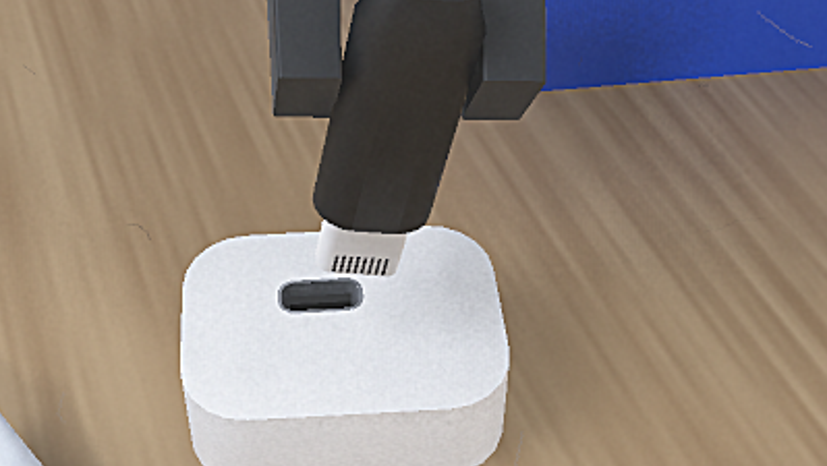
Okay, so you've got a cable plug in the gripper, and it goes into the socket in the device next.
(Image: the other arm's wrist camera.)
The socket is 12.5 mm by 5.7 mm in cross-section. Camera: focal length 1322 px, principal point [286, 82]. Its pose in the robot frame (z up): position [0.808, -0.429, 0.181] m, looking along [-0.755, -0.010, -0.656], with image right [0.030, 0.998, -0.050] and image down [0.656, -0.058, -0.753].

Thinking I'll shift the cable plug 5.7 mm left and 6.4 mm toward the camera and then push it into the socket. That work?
Not yet. That move goes the wrong way. Swing the cable plug's top 11° left, pivoting on its bottom. Shift the cable plug 5.7 mm left and 6.4 mm away from the camera. Then guide it straight in.
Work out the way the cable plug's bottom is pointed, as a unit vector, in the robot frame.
[0.00, -0.19, -0.98]
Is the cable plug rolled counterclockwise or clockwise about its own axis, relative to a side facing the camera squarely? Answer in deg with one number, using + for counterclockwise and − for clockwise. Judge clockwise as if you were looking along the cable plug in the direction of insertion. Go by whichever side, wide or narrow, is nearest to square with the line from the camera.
+15
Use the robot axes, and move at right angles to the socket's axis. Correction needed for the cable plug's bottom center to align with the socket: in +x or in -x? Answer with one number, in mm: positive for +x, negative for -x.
-6.6
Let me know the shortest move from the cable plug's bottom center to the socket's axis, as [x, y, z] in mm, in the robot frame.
[-6.6, -5.5, 0.0]
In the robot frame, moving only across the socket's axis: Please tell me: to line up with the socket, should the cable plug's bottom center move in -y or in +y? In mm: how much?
-y, 5.5 mm
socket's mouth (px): [320, 295]
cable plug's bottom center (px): [356, 261]
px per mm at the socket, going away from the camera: 4.9
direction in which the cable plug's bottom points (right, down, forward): [-0.14, 0.75, 0.64]
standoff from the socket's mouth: 15.1 mm
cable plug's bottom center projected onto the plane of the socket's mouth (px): [357, 326]
